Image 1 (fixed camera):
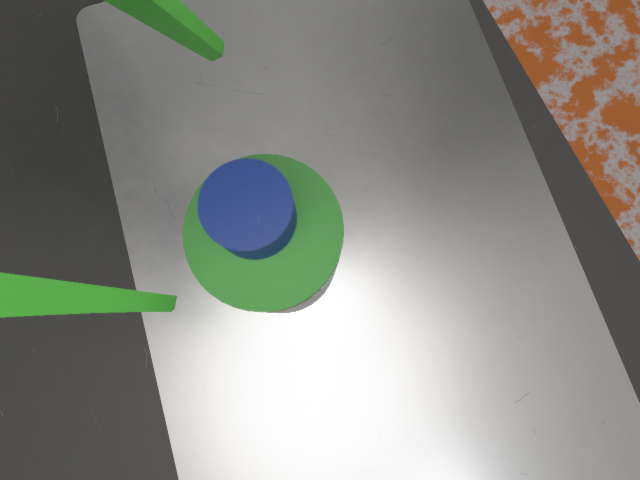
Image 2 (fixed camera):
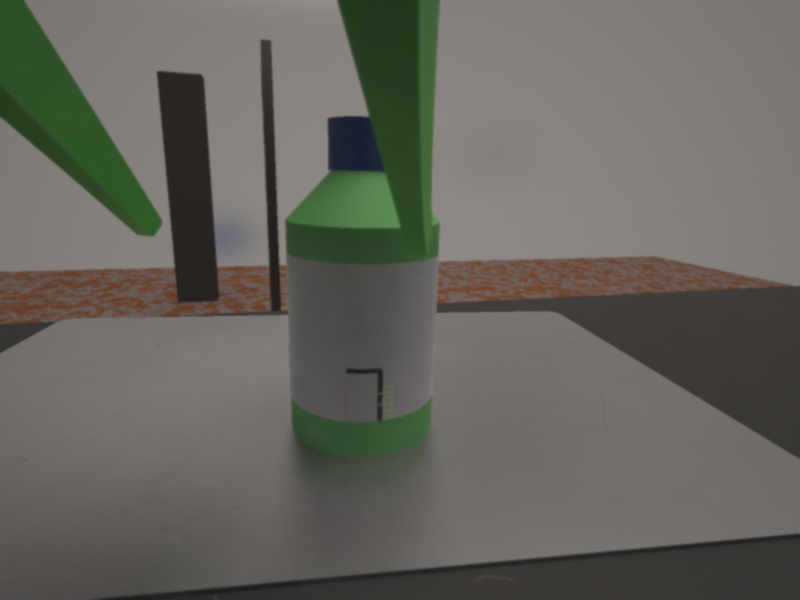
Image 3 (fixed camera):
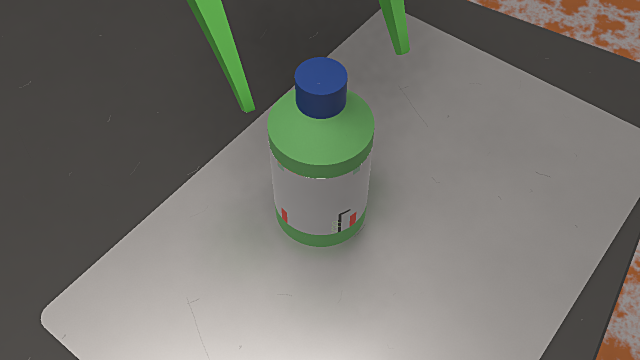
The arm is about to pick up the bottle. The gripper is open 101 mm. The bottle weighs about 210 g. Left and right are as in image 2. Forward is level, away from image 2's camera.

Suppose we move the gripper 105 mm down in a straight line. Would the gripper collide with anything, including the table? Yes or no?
Yes
